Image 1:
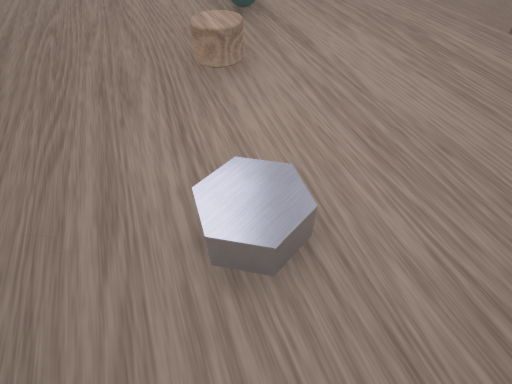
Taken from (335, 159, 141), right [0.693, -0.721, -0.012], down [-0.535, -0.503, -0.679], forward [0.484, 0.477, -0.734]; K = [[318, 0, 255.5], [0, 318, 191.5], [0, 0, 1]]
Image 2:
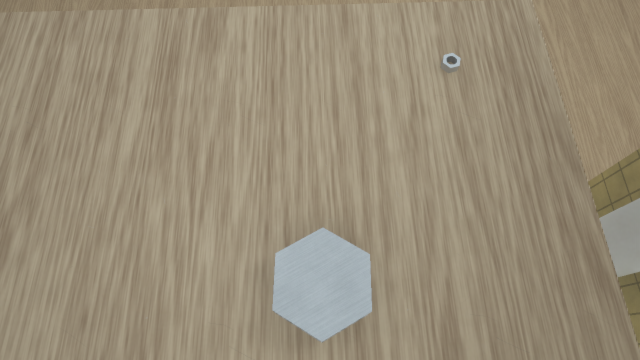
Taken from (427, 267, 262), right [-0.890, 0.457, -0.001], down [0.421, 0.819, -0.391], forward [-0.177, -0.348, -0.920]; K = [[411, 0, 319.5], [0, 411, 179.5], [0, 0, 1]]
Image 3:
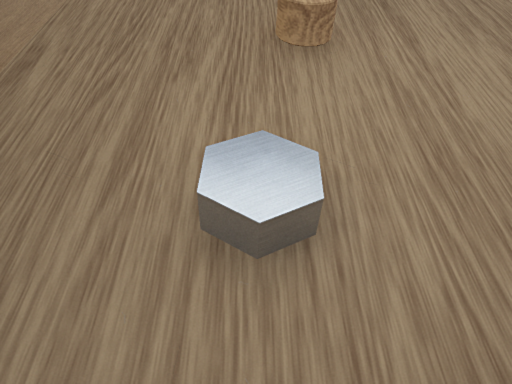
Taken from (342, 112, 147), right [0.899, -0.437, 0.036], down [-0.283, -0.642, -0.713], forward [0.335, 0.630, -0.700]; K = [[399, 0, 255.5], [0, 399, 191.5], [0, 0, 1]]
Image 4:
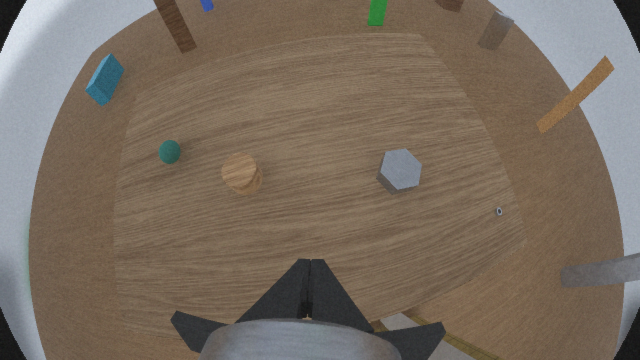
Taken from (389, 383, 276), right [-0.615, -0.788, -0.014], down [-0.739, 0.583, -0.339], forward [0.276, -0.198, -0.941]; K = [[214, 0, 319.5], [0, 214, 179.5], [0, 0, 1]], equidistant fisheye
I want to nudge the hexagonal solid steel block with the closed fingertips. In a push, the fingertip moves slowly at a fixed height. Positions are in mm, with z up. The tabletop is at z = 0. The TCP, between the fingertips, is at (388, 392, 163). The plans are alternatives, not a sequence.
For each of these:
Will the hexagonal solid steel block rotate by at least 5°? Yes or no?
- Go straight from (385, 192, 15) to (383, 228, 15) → Yes
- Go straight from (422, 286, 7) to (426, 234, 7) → Yes
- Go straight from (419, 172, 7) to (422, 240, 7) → Yes
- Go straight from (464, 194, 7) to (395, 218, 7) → Yes
